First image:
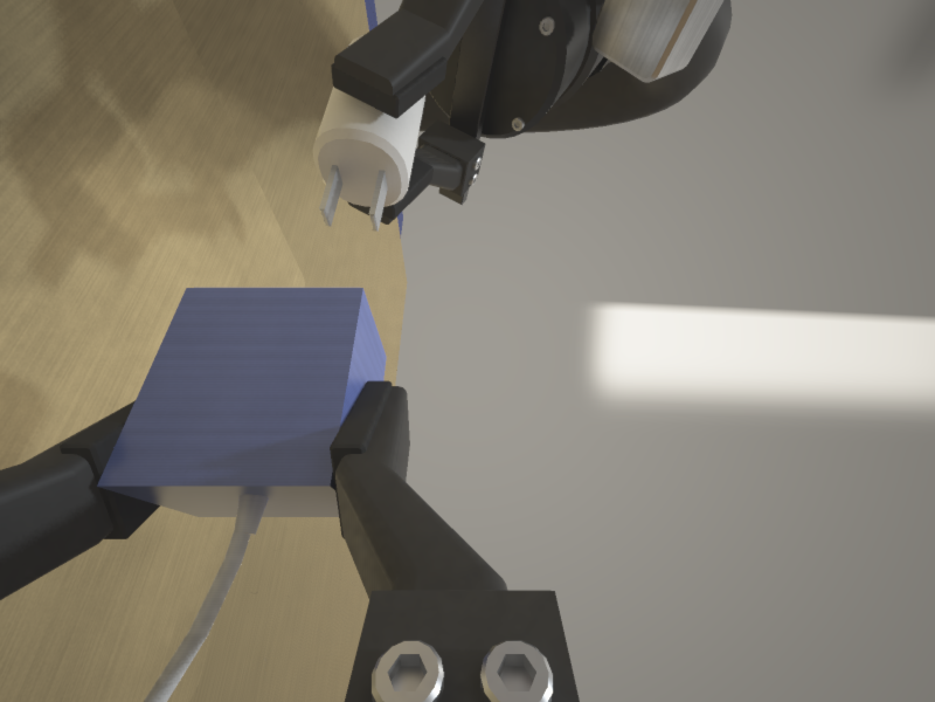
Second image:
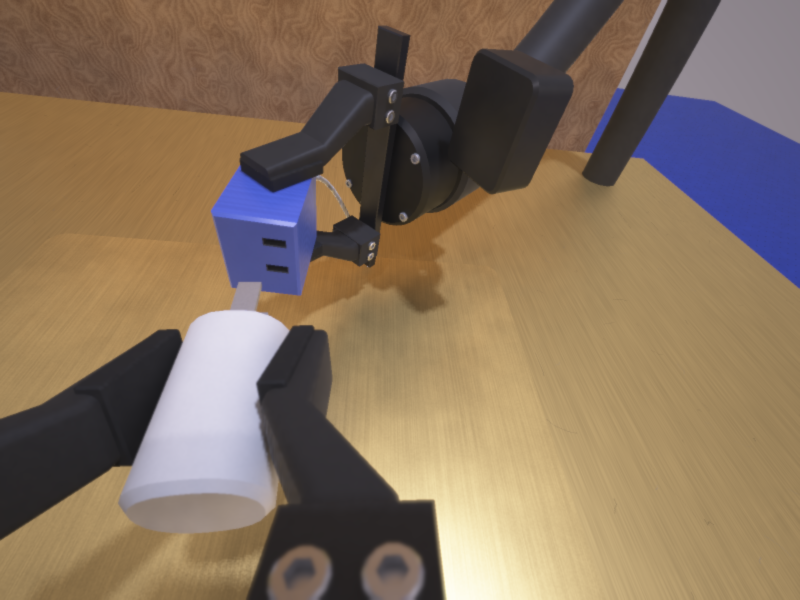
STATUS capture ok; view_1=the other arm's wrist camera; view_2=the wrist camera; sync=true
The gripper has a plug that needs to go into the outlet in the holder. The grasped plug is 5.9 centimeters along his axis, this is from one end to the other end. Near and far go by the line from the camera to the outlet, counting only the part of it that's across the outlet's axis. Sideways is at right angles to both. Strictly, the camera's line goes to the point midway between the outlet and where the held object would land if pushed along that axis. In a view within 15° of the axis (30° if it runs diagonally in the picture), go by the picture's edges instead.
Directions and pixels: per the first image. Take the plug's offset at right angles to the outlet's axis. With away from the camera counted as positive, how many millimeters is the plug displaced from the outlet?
-3.3 mm

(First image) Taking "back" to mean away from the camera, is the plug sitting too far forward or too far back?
too far forward

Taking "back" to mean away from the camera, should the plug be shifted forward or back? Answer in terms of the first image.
back

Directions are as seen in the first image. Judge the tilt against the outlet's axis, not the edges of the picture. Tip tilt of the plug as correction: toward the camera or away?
As correction, the tip should be tilted 8° toward the camera.

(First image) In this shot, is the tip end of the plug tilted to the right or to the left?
It's tilted to the left.

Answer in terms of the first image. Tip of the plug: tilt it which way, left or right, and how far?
2° to the right

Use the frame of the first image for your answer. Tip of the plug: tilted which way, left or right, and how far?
2° to the left

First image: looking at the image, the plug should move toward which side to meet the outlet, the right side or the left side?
the left side

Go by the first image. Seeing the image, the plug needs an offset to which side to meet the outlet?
The left
